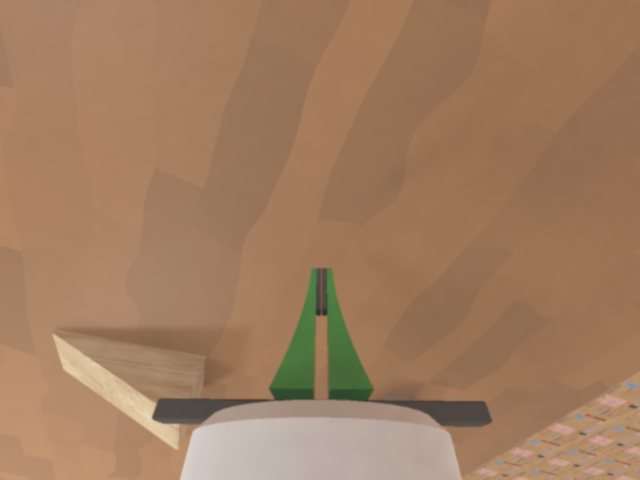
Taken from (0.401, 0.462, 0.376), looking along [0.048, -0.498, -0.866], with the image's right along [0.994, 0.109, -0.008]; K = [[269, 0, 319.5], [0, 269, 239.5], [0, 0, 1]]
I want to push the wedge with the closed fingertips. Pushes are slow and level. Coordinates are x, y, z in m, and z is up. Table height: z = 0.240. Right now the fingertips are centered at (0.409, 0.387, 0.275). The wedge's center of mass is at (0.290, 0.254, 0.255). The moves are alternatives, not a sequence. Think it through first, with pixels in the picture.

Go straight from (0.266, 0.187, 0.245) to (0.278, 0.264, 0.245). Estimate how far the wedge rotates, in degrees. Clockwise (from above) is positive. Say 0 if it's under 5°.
Center of mass: (144, 383)
Path: (139, 414) to (134, 361)
Looking along the push, its line passes 0.013 m left of the center of mass.
Pushing on the left turns it clockwise.
Answer: 30

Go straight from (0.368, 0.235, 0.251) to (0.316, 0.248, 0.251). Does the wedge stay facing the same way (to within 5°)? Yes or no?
Center of mass: (144, 383)
Path: (250, 398) to (184, 384)
The line of the push goes through the center of mass.
That leaves almost no lever to turn it.
Answer: Yes

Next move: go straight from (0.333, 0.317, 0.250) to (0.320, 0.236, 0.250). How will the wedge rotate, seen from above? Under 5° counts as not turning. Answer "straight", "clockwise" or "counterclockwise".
Center of mass: (144, 383)
Path: (196, 323) to (191, 392)
Looking along the push, its line passes 0.033 m left of the center of mass.
Pushing on the left turns it clockwise.
Answer: clockwise
